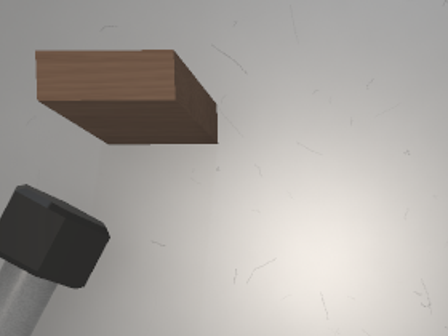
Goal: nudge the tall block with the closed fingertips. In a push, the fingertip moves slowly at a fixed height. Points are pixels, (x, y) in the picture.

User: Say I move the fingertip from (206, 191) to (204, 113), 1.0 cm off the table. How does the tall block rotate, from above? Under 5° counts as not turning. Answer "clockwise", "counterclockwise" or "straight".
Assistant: counterclockwise
